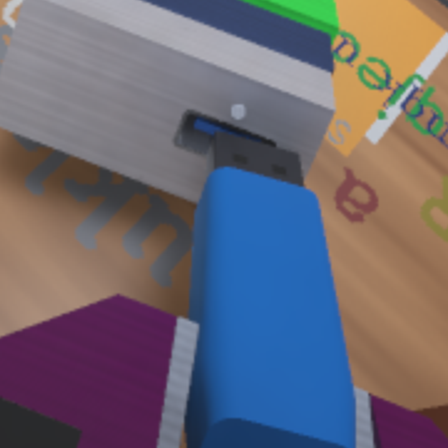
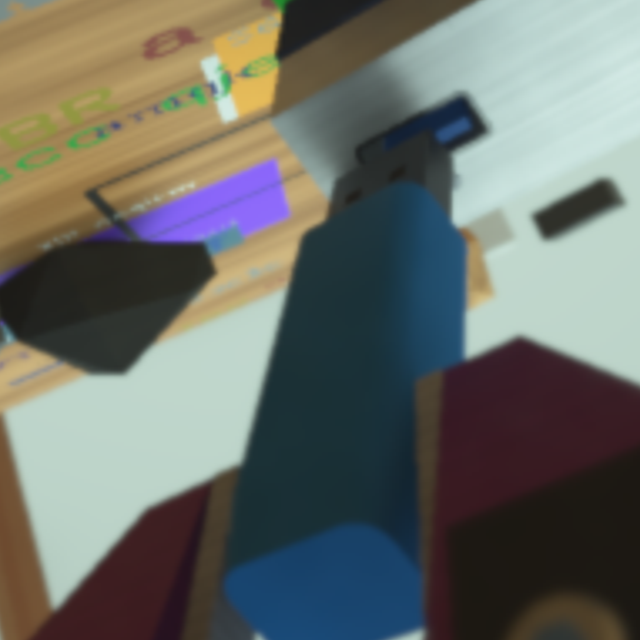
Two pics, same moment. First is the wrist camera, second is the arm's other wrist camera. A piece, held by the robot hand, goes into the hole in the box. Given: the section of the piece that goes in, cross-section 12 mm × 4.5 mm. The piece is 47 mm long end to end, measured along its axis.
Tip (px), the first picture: (252, 154)
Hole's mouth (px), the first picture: (224, 143)
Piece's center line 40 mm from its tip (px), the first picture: (268, 402)
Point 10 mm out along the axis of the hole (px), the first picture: (218, 181)
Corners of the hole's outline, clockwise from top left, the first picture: (188, 112), (273, 144), (260, 175), (176, 142)
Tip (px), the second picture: (393, 170)
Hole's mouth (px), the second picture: (423, 141)
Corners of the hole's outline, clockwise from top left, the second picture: (357, 151), (463, 93), (490, 131), (384, 187)
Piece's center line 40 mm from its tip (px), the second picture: (343, 506)
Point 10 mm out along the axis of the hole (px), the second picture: (428, 197)
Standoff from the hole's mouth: 1.2 mm
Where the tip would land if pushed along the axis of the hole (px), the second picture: (393, 163)
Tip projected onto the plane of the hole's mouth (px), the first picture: (253, 150)

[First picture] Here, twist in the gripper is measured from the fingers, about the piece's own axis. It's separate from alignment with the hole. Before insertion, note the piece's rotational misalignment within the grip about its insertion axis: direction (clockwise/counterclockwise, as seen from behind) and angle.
Counterclockwise, 3°

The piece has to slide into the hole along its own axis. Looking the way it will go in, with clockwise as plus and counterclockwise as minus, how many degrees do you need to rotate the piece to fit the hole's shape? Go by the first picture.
+3°

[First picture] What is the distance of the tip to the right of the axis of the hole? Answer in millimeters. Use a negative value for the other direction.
4.0

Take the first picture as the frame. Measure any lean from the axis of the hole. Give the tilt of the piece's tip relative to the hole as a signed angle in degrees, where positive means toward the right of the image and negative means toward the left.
-5°

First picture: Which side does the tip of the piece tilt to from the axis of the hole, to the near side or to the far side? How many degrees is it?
Near side, 3°

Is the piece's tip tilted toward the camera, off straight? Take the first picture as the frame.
Yes.

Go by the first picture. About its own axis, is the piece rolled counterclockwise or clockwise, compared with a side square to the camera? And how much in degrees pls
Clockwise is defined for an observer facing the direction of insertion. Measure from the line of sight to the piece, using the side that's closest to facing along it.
Clockwise, 21°
